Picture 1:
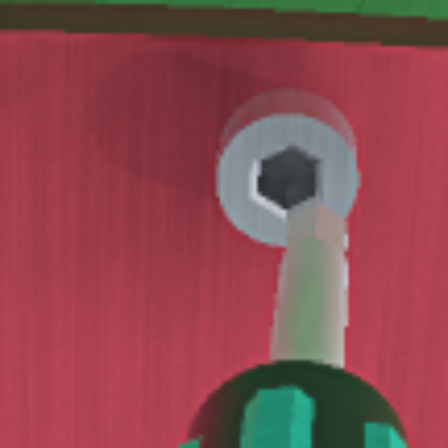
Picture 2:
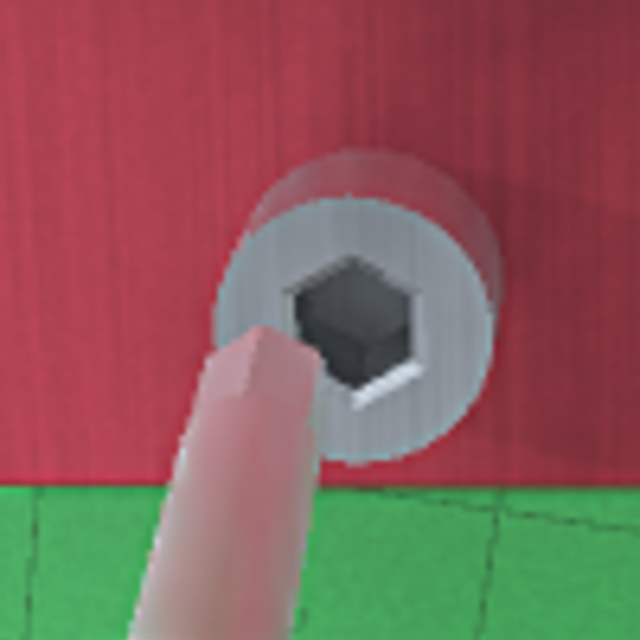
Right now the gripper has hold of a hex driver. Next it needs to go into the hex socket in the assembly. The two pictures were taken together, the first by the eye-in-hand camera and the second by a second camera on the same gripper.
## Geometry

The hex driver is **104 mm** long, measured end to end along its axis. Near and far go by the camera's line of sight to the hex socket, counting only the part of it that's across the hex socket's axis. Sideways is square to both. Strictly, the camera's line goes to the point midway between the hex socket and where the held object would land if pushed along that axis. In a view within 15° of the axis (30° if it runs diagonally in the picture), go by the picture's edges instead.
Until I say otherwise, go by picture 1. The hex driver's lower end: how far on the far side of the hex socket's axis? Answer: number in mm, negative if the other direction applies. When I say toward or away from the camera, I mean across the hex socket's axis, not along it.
1
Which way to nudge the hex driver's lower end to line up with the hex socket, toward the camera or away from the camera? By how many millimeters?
toward, 1 mm
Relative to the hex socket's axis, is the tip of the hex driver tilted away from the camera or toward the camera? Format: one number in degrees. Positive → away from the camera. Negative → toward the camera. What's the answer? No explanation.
0
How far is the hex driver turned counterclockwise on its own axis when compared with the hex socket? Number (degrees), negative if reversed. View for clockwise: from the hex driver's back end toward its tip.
2
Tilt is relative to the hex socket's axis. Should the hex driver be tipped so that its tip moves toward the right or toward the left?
Its tip should move toward the left.
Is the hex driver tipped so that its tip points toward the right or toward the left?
Its tip points toward the right.
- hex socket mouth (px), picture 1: (287, 181)
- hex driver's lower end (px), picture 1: (317, 232)
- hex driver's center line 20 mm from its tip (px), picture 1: (310, 311)
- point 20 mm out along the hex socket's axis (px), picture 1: (287, 252)
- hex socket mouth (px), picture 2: (352, 331)
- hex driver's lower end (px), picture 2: (267, 383)
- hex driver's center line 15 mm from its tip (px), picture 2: (241, 499)
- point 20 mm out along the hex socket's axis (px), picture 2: (309, 474)
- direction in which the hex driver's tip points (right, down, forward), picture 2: [-0.12, -0.38, 0.92]
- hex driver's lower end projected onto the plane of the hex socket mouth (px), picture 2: (294, 309)
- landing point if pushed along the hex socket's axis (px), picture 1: (316, 193)
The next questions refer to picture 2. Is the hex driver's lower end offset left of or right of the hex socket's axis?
left
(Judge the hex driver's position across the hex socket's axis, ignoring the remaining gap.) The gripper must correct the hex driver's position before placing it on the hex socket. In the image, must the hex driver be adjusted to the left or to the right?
To the right
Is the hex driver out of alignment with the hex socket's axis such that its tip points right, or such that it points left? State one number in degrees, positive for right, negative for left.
-2
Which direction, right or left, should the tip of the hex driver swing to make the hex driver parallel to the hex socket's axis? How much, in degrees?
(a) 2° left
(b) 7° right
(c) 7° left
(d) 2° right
d
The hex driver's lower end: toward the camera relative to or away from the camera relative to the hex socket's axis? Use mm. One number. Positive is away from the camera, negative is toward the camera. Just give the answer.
0
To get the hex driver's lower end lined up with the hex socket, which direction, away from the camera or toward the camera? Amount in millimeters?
0 mm
